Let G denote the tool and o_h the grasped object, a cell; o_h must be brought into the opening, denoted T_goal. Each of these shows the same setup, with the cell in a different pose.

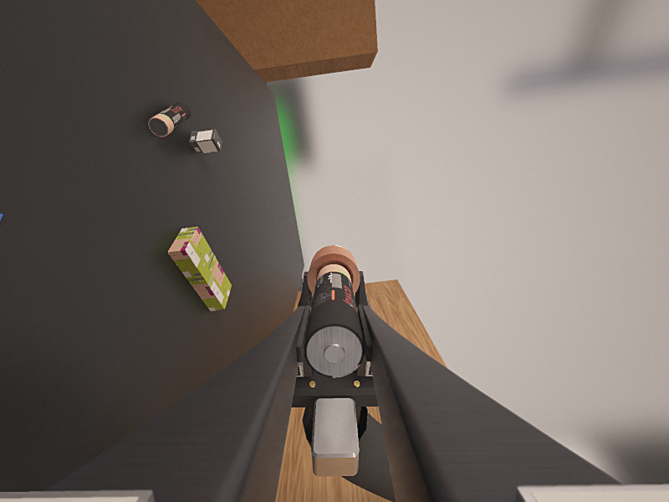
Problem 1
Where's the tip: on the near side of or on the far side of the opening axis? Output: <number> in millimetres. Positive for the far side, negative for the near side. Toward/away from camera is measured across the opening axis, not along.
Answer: 0
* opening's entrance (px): [333, 279]

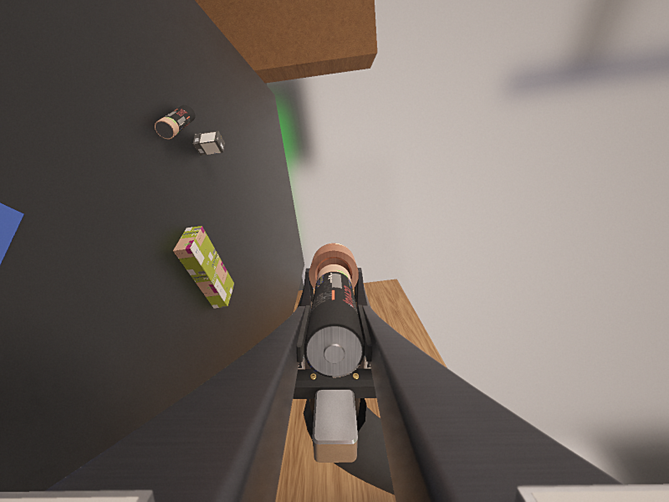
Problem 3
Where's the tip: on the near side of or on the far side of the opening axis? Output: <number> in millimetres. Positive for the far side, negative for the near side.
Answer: 0
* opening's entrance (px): [333, 274]

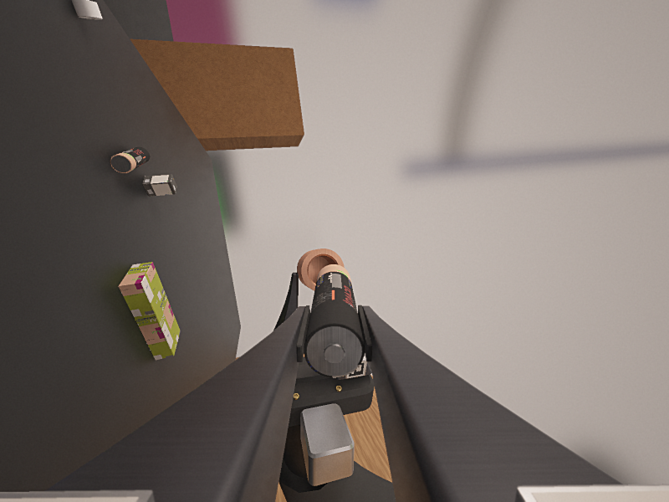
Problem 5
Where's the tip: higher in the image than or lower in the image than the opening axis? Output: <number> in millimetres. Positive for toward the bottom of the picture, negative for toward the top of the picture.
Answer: +4
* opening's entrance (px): [323, 270]

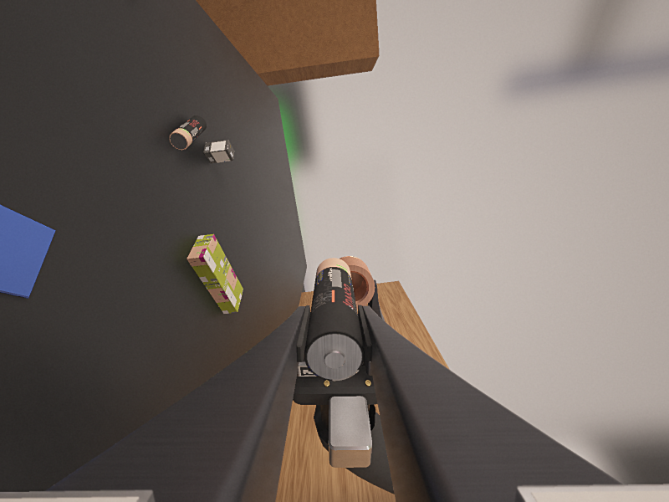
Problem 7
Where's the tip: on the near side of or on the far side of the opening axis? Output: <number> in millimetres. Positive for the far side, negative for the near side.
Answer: -15
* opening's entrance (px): [351, 288]

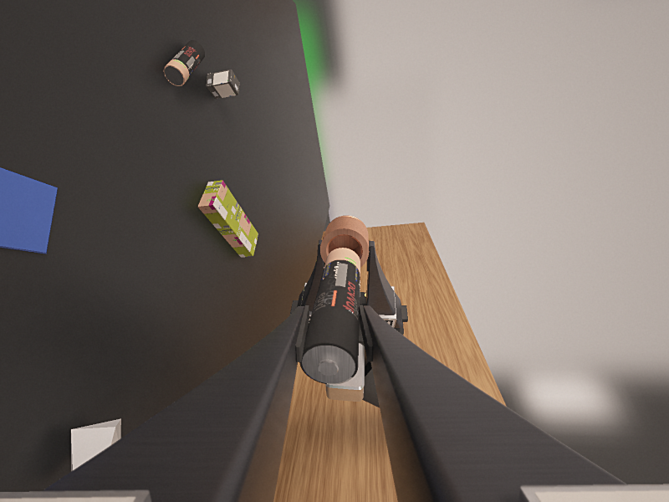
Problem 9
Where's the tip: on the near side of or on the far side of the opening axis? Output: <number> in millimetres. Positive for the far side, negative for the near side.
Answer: -2
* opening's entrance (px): [344, 251]

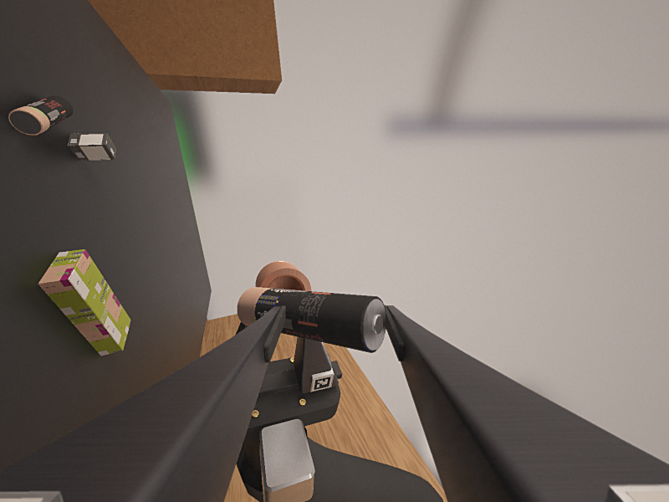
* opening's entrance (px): [285, 294]

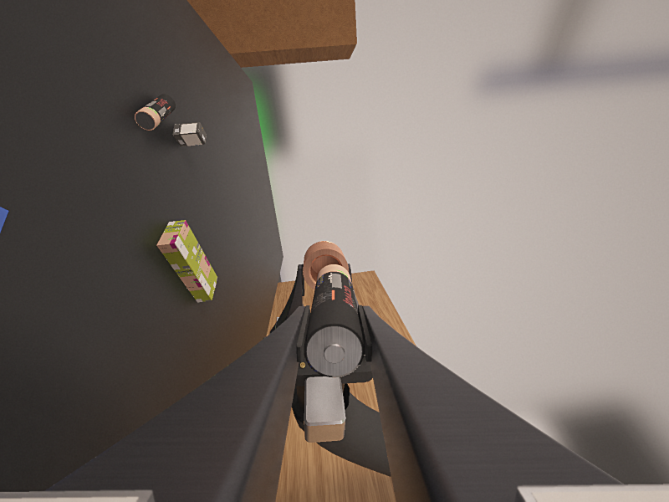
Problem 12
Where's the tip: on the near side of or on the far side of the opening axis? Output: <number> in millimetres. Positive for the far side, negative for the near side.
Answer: -2
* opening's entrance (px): [326, 271]
